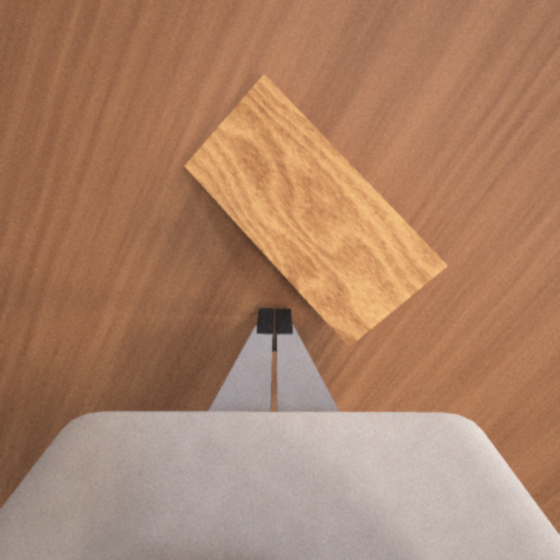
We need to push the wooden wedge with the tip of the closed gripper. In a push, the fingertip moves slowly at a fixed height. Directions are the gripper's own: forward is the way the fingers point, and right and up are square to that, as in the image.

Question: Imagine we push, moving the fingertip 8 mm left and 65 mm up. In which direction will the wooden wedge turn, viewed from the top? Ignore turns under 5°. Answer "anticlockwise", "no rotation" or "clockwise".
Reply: clockwise

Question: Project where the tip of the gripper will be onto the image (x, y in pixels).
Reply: (258, 184)

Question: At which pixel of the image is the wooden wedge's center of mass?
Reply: (328, 233)

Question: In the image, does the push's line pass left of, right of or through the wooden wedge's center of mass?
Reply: Left of it

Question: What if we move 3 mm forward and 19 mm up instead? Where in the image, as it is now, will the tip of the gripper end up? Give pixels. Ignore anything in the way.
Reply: (275, 279)

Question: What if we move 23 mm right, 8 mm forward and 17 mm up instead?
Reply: (319, 279)

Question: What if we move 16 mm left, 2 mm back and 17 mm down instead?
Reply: (243, 347)
